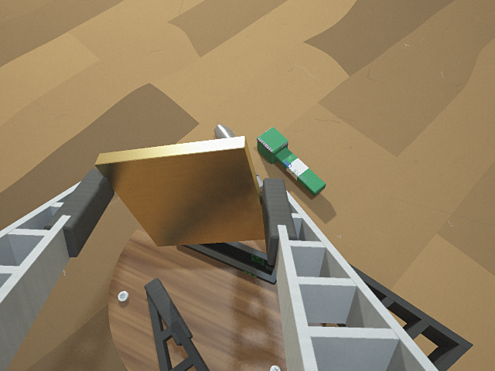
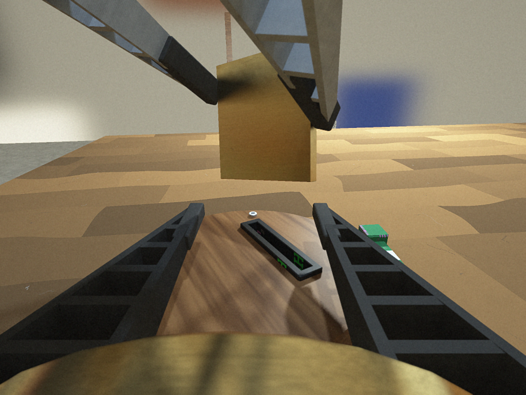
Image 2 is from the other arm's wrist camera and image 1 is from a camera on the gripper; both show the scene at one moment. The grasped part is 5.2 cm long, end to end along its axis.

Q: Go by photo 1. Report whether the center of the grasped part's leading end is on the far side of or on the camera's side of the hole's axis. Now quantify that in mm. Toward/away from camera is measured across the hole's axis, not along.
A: 4 mm to the camera's side
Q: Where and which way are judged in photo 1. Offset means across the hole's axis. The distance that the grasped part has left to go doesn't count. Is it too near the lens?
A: Yes
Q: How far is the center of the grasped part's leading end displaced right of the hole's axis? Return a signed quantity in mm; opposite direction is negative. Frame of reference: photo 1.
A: -5
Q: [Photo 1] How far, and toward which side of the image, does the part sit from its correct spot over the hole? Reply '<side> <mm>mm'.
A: left 5mm
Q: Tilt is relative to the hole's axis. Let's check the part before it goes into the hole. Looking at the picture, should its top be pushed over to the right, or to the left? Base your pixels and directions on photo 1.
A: Right
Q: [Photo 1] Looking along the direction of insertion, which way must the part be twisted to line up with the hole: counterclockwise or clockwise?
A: clockwise
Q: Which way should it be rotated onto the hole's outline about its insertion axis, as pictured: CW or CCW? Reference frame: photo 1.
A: CW
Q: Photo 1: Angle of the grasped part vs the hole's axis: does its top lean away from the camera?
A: Yes
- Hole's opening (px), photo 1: (228, 250)
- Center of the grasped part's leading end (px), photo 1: (213, 238)
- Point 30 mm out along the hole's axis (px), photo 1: (221, 228)
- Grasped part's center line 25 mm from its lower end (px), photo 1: (194, 202)
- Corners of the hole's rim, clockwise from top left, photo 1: (188, 227), (275, 264), (271, 275), (182, 237)
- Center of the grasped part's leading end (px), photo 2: (263, 179)
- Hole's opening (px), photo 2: (275, 242)
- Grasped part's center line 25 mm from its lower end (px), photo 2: (262, 121)
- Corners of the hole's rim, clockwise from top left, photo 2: (247, 223), (256, 221), (312, 265), (301, 269)
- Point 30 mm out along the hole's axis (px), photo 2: (276, 184)
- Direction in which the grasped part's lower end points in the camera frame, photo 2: [0.02, 0.99, 0.14]
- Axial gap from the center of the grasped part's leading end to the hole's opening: 33 mm
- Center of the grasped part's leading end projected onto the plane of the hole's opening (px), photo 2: (264, 245)
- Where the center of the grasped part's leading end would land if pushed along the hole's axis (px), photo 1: (222, 261)
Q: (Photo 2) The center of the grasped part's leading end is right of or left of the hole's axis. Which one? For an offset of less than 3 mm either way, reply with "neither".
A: Left
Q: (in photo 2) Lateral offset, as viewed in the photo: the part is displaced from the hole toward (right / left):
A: Left
